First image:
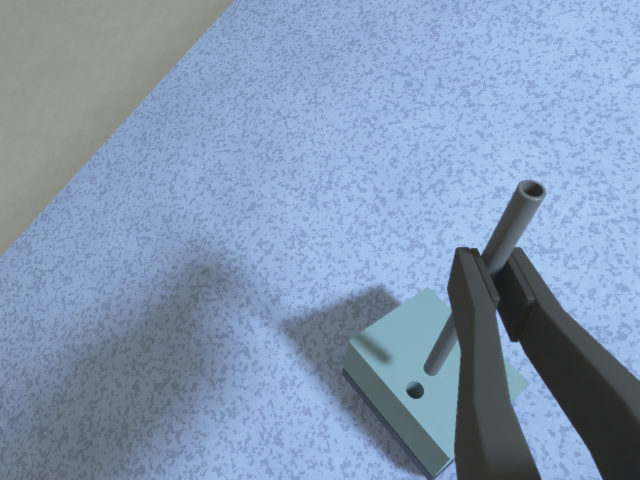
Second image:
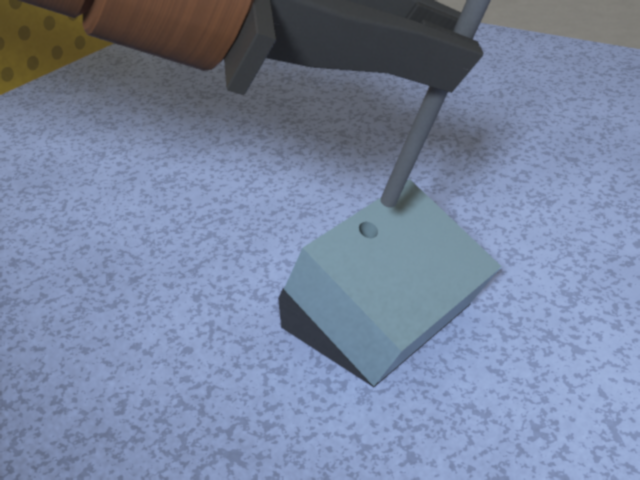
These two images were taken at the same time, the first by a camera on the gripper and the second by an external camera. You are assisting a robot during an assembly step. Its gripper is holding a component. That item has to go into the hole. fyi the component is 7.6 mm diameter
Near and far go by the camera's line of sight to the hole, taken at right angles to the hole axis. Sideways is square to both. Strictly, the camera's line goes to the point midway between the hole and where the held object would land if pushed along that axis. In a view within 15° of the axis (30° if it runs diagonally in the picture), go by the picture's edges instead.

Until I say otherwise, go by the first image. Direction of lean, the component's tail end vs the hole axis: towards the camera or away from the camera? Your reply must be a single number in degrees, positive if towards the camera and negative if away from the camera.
4
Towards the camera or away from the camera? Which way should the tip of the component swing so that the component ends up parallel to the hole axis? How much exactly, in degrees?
towards, 4 deg
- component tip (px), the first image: (431, 368)
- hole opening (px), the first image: (415, 389)
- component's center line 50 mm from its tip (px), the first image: (456, 322)
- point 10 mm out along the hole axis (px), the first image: (418, 382)
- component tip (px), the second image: (388, 201)
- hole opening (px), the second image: (368, 229)
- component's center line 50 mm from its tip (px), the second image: (423, 123)
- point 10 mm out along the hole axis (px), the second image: (375, 217)
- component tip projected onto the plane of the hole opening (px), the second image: (369, 234)
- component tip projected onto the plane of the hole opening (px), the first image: (420, 390)
